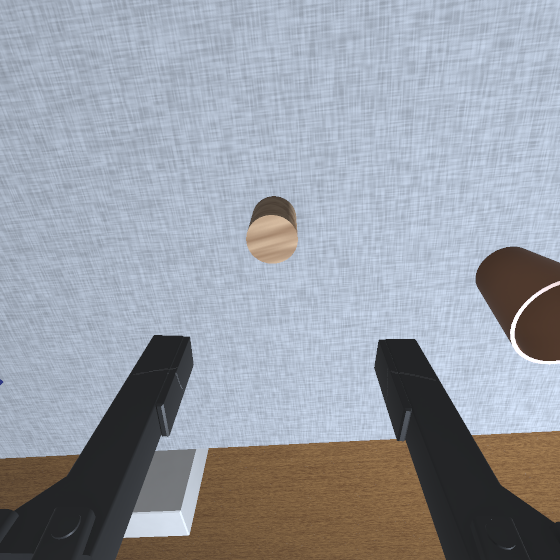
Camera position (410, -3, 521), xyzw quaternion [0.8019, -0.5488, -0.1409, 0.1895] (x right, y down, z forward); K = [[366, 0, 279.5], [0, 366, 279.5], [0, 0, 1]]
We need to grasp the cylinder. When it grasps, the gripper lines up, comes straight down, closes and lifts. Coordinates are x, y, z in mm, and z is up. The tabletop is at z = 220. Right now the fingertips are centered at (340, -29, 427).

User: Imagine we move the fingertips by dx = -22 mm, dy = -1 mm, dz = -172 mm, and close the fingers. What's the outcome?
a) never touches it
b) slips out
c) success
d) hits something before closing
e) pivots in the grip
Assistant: c

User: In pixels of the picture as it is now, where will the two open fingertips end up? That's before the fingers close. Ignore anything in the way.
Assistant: (238, 230) and (314, 231)

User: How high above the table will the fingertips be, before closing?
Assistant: 35 mm
